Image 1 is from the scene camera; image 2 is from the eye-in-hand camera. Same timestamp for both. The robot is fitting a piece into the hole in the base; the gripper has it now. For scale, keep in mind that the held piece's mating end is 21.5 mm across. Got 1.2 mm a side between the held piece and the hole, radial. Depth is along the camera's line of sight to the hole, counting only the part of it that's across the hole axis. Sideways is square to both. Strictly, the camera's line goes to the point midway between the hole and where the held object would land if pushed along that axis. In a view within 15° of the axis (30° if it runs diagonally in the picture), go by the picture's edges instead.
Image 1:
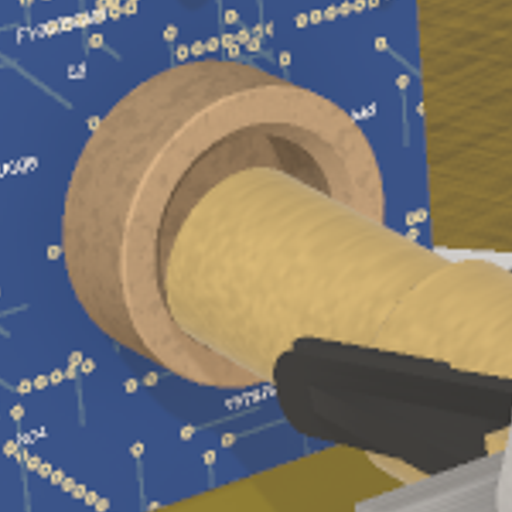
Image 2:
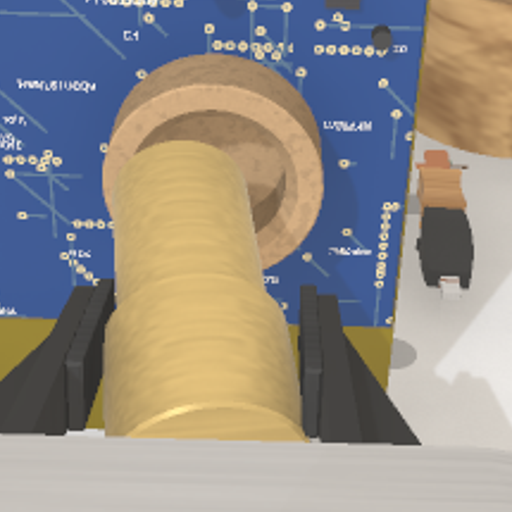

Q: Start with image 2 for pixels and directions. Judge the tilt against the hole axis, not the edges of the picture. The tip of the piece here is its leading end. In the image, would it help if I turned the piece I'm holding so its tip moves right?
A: Yes
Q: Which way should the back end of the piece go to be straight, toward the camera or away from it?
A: Toward the camera, by 8°.
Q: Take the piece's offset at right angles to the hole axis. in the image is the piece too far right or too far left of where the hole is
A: too far left
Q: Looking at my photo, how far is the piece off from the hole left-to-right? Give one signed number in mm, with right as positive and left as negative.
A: -5.1 mm
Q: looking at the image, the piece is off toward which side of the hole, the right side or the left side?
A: the left side
